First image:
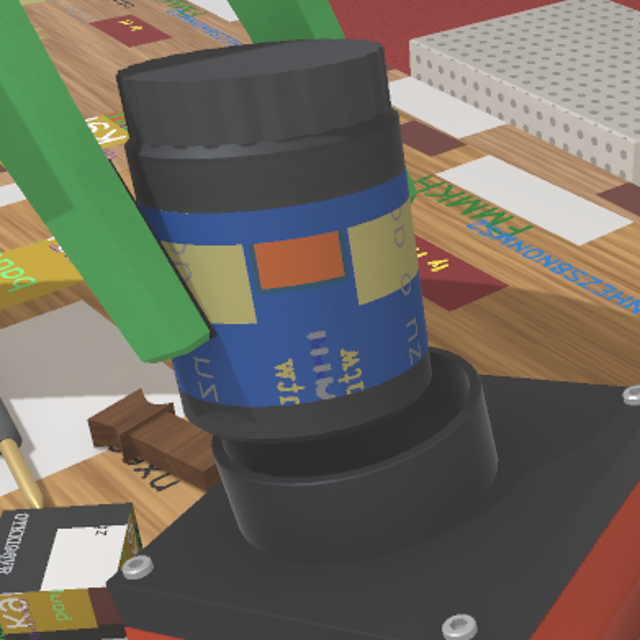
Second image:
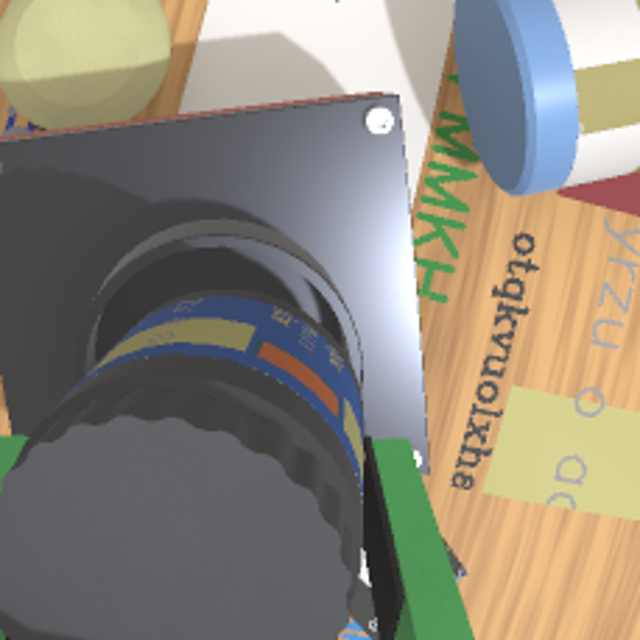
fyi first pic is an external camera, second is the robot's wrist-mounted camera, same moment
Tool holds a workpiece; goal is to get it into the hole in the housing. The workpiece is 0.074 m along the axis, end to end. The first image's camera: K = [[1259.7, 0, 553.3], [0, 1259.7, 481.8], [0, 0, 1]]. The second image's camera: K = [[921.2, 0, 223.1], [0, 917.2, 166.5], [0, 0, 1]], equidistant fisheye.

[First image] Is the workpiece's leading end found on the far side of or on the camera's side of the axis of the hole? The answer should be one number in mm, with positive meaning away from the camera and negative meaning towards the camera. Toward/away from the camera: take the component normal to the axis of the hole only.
+3

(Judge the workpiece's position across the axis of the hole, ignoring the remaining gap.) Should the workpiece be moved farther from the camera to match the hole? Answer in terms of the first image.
No

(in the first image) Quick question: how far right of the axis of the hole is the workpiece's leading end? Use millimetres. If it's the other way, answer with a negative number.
-7

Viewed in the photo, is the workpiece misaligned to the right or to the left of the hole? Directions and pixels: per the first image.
Left

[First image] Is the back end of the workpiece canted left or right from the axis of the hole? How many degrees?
right, 6°

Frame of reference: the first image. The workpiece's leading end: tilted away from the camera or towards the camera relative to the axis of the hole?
towards

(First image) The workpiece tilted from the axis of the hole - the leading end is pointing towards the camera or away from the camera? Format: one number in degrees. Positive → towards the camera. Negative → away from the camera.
+5
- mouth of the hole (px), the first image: [346, 407]
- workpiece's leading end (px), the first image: [310, 395]
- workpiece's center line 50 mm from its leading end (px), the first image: [272, 177]
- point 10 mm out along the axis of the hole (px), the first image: [335, 369]
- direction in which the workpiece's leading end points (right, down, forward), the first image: [0.08, 0.89, 0.44]
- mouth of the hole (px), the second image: [218, 376]
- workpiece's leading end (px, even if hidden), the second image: [231, 414]
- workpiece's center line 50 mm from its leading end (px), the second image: [189, 516]
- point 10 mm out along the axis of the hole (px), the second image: [217, 392]
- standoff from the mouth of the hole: 4 mm
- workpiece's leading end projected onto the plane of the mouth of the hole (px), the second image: [231, 407]
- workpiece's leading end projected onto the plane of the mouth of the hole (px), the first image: [314, 409]
